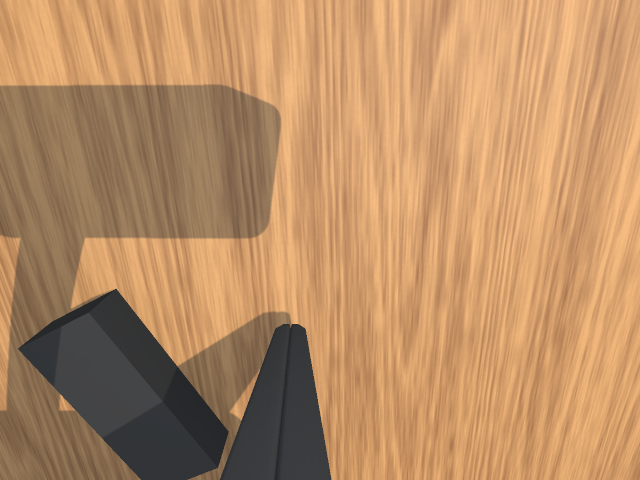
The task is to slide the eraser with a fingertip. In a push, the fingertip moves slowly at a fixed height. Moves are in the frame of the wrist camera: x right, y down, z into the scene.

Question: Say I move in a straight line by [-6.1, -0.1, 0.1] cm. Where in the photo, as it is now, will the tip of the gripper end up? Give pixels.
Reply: [64, 325]

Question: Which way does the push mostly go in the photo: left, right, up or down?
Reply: left

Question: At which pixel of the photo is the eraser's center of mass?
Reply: [135, 395]

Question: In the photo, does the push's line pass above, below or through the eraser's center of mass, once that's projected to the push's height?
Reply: Above it

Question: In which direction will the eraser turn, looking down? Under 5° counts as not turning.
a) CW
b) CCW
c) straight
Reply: b
